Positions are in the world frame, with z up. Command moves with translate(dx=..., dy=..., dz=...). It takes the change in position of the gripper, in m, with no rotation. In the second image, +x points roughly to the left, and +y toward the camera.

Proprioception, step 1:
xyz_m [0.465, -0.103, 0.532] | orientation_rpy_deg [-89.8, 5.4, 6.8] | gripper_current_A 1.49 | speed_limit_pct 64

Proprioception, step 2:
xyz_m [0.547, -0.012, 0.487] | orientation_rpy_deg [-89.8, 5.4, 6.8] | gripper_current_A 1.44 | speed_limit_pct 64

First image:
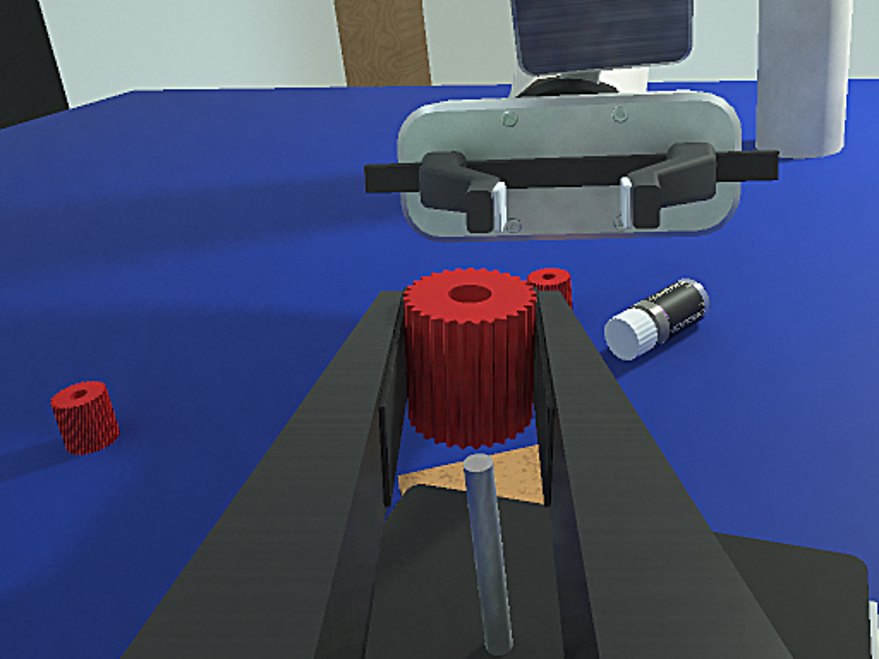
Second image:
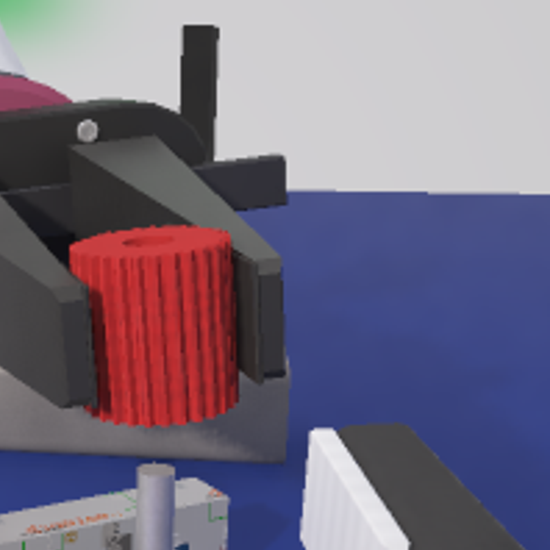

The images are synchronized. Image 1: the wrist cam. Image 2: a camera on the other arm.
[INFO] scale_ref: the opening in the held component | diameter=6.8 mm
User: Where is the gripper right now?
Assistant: [0.547, -0.012, 0.487]
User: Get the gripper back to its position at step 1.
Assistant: translate(dx=-0.082, dy=-0.091, dz=0.045)
